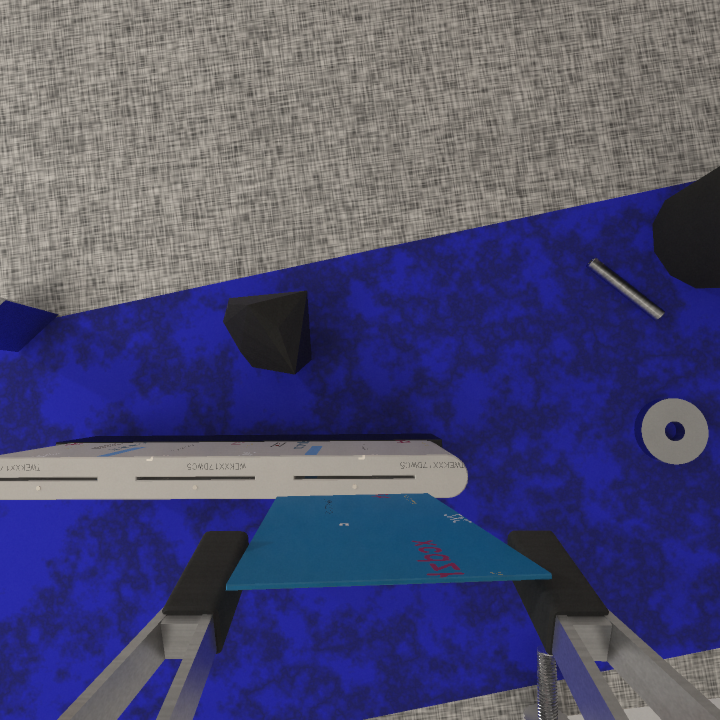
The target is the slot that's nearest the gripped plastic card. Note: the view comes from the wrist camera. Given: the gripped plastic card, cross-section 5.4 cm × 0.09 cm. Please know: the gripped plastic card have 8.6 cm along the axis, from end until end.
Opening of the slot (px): [354, 477]
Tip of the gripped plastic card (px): [353, 496]
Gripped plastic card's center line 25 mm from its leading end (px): [359, 509]
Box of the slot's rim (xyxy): [296, 475, 412, 479]
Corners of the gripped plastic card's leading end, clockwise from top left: [280, 496], [423, 493], [423, 495], [280, 498]
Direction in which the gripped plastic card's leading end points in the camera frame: [-0.06, 0.13, 0.99]

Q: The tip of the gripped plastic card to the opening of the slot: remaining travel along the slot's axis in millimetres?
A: Can't tell exactly when looking along the axis: roughly 25 to 47 mm. A side view would settle it.
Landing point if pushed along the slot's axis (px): [354, 474]

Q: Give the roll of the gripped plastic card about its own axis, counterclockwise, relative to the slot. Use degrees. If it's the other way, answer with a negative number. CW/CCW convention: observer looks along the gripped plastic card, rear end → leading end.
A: 0

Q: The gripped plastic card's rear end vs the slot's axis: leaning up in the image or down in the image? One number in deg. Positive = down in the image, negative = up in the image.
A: -4

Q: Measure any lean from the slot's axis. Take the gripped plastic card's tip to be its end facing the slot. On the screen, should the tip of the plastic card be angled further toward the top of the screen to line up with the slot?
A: Yes

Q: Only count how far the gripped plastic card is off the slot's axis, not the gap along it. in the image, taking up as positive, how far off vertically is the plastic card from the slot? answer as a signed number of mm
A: +1.2 mm

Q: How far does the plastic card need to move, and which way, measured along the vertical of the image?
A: 1.2 mm toward the bottom

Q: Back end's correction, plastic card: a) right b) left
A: b

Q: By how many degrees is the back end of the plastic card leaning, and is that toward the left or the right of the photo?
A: 5°, toward the right.
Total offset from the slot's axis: 1.2 mm
